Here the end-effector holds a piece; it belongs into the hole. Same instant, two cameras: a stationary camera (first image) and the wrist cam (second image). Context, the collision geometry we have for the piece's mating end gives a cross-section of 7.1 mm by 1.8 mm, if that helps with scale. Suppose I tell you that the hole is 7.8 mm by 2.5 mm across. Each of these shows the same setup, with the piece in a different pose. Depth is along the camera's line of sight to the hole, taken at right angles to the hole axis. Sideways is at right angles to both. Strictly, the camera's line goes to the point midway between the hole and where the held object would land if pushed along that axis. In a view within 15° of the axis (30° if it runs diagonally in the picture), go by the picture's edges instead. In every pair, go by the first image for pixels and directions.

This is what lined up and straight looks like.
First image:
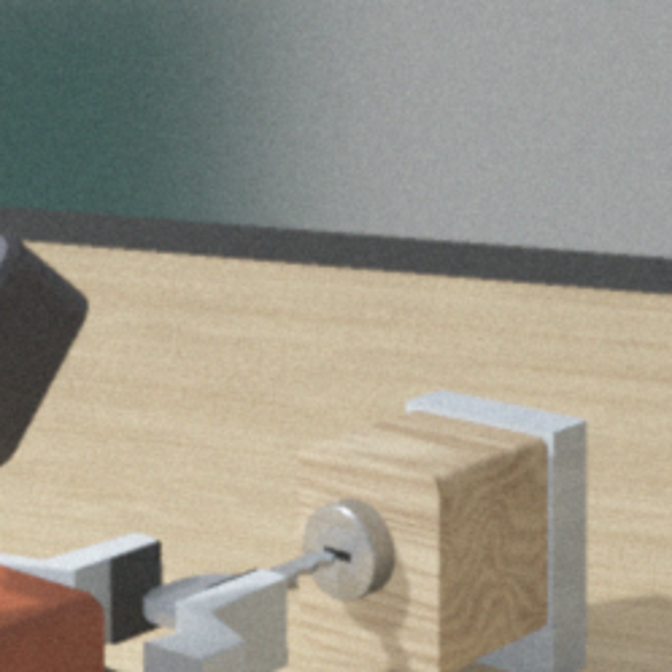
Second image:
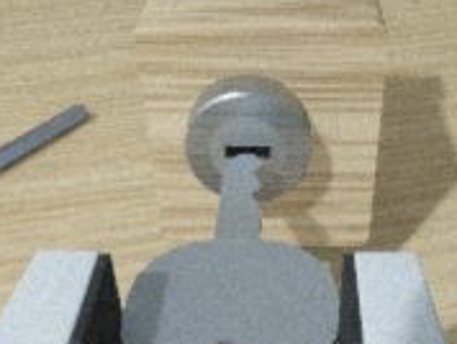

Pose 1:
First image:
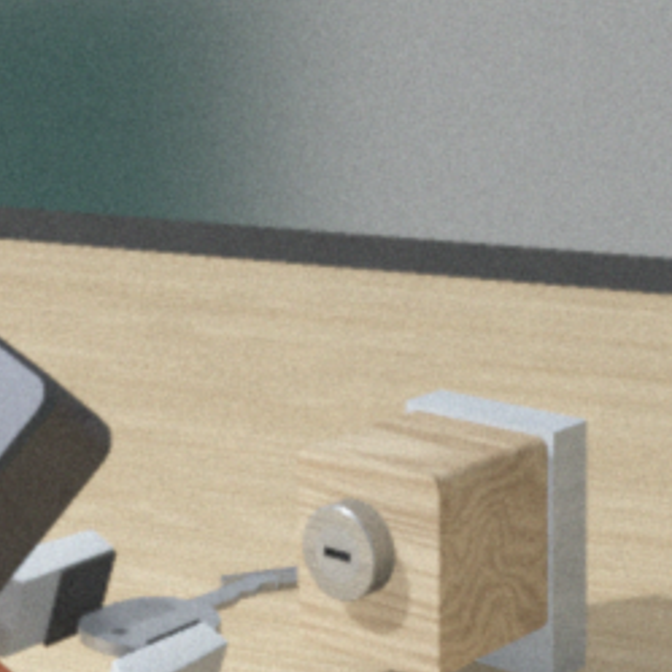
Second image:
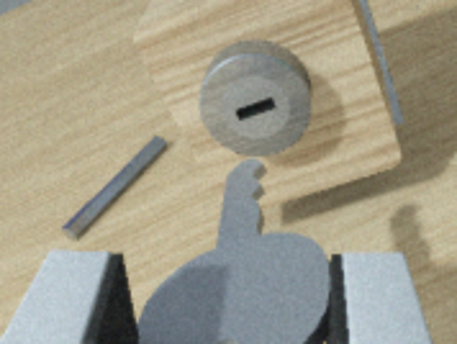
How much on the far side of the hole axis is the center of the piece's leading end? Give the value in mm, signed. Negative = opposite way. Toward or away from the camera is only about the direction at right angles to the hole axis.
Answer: 0.0
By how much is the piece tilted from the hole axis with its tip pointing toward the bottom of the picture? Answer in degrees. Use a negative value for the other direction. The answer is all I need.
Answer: 0
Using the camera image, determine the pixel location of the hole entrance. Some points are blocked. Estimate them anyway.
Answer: (337, 554)
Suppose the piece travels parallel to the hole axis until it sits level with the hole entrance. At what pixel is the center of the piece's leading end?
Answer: (337, 554)
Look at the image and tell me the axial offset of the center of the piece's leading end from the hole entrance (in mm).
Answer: 20.3 mm
